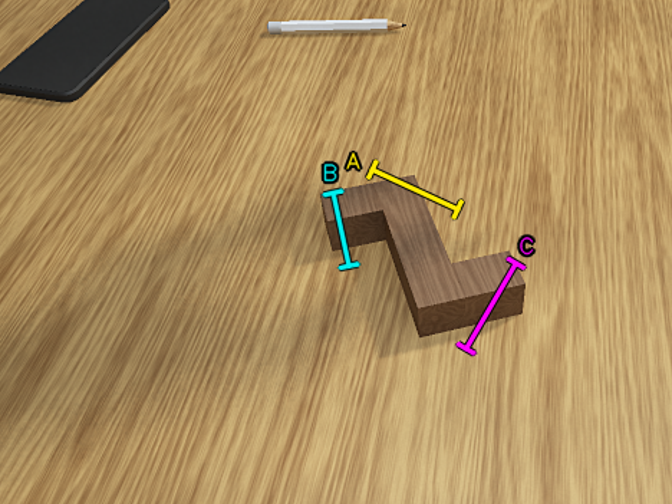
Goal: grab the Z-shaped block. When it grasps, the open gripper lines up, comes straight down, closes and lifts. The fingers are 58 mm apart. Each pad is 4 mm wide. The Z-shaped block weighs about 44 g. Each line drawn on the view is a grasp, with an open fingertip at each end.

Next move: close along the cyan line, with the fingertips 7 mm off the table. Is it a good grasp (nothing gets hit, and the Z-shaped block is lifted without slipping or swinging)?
Yes.
